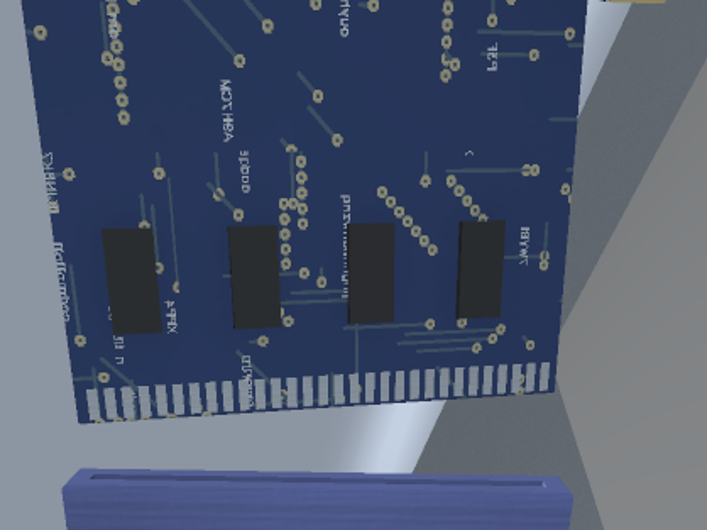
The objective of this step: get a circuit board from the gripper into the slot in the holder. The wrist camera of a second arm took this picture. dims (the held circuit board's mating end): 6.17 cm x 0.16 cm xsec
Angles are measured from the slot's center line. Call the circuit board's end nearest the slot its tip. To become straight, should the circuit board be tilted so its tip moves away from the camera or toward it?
It should be tilted so its tip moves away from the camera.
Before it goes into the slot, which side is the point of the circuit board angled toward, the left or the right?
It's angled toward the right.
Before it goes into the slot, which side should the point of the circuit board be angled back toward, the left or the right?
It should be angled back toward the left.
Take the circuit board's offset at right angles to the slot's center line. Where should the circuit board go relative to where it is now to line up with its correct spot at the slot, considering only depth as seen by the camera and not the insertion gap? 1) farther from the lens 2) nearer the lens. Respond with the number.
1
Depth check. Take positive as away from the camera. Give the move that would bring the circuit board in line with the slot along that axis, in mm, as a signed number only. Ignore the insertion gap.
+4
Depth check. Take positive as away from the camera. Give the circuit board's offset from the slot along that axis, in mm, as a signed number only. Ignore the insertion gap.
-4
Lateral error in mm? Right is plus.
1 mm
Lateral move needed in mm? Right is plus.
-1 mm
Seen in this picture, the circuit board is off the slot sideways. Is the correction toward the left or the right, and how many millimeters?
Toward the left, 1 mm
